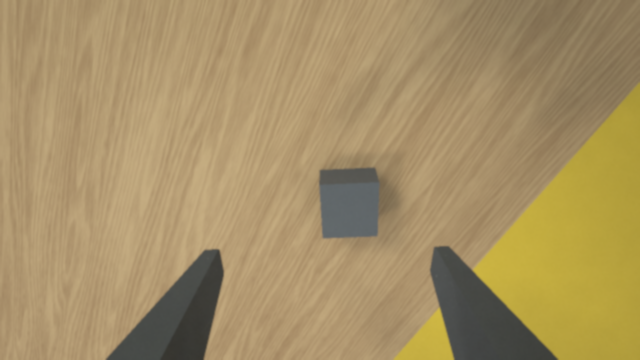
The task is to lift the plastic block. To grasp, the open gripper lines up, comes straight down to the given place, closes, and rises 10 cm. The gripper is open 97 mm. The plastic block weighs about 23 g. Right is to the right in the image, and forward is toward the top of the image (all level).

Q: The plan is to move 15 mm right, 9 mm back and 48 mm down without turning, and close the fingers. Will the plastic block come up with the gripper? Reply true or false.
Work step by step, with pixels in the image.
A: Open fingertips: [268, 217] and [433, 214]
Their height above the table: 24 mm
Way in: clear.
Between the pads: nothing. They close 6 mm short of it.
Answer: false
